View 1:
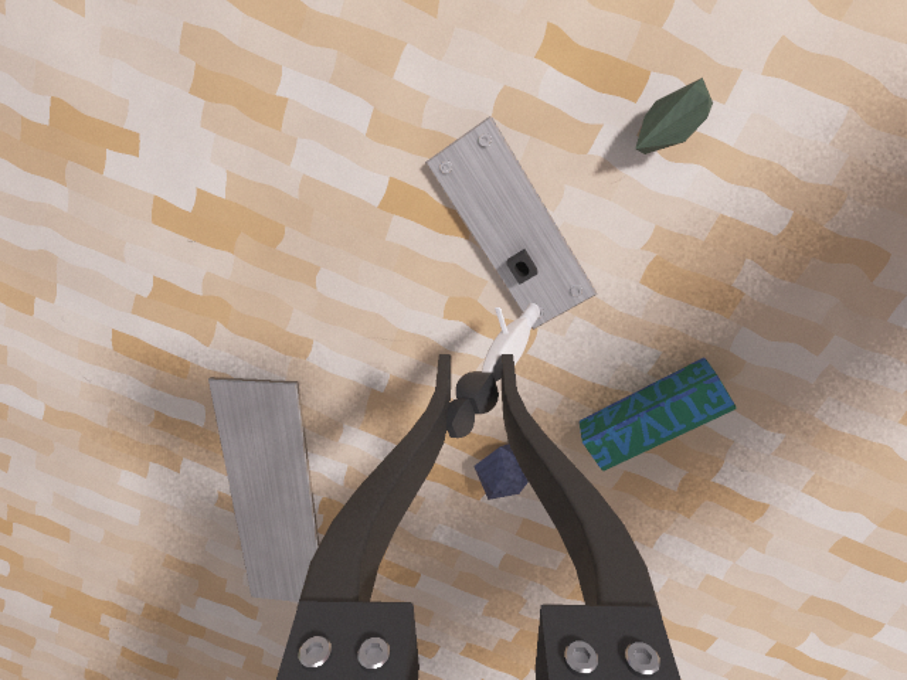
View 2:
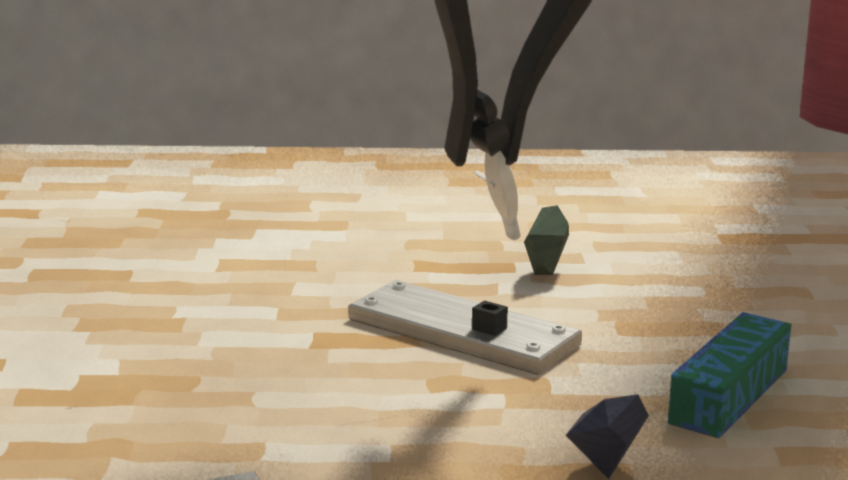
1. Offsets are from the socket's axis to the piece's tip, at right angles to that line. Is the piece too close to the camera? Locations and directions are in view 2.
Yes.
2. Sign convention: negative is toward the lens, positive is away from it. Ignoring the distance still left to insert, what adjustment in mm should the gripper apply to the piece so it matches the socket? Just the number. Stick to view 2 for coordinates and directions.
3.5
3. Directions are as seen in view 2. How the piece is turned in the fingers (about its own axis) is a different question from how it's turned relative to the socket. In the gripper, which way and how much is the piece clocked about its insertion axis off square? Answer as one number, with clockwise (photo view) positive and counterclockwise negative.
-19°
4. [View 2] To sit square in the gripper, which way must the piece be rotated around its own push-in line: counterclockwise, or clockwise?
It must be rotated clockwise, by 19 degrees.
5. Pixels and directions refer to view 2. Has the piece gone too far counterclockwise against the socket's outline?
No
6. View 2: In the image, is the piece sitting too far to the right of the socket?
Yes
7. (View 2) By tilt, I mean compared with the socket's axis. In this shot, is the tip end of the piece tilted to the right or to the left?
It's tilted to the right.
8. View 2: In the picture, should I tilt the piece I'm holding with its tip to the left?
Yes
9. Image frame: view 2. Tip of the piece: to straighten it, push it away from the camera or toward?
Toward
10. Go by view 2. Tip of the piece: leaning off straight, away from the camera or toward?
Away
